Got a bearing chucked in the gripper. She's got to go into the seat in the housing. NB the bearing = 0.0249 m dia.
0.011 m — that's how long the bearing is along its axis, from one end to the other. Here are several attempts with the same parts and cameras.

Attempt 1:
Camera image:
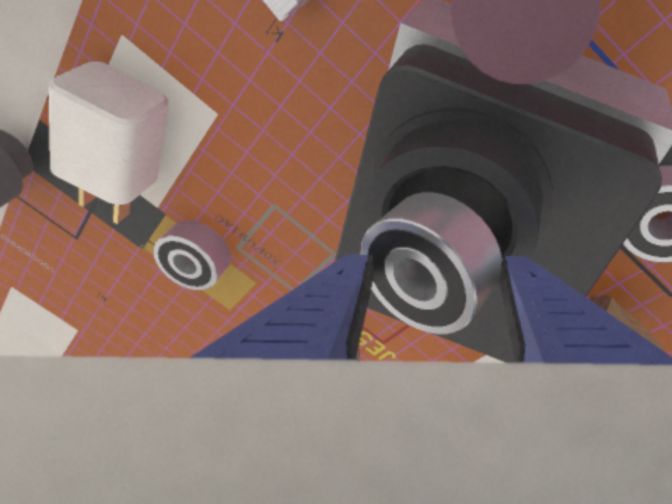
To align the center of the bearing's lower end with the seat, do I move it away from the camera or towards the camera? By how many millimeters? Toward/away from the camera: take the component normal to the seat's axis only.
towards, 2 mm

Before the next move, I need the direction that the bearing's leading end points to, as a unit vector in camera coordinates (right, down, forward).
[0.52, -0.50, 0.69]

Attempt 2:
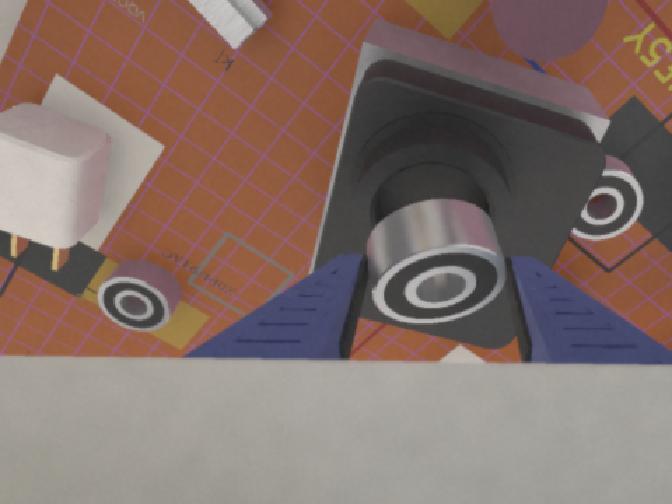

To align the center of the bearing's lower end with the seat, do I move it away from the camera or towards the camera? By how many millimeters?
away, 3 mm

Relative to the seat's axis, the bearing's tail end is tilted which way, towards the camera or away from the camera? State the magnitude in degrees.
away, 18 degrees

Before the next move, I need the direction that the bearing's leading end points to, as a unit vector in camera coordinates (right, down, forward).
[-0.18, -0.77, 0.61]

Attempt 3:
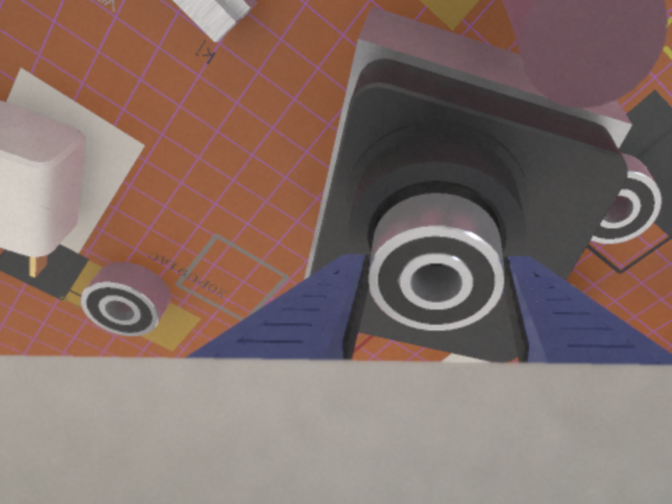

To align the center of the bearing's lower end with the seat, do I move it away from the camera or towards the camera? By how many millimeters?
0 mm

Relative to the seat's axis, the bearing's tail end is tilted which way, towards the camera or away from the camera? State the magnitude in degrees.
0 degrees

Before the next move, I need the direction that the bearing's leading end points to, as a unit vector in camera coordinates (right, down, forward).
[0.02, -0.60, 0.80]

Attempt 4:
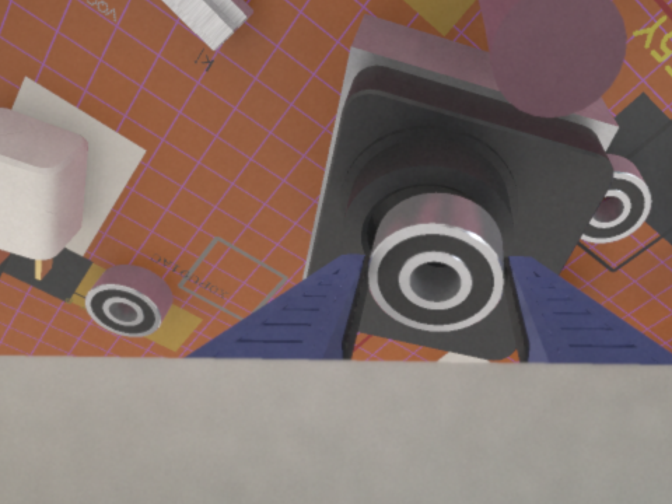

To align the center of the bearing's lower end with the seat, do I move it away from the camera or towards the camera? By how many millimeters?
away, 2 mm

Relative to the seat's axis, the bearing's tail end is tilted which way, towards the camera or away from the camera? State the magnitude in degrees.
towards, 2 degrees

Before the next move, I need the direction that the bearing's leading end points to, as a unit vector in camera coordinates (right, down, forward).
[0.07, -0.57, 0.82]

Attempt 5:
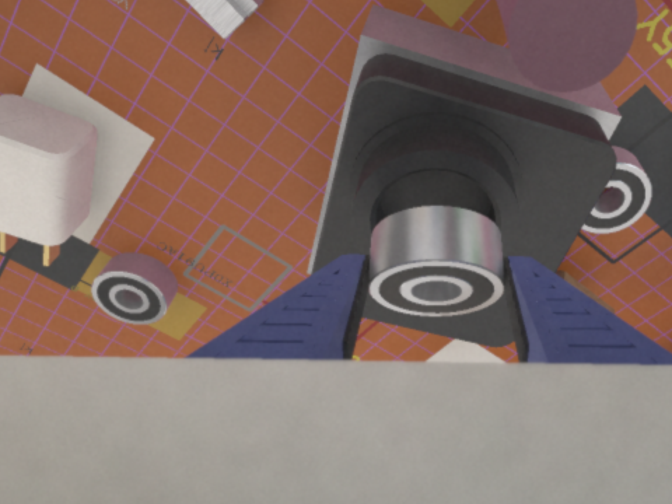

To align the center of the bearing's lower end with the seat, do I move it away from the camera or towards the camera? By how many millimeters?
away, 3 mm

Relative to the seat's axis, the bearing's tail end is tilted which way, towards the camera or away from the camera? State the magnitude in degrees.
away, 24 degrees

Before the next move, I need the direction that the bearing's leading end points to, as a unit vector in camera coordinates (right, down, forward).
[0.00, -0.87, 0.49]
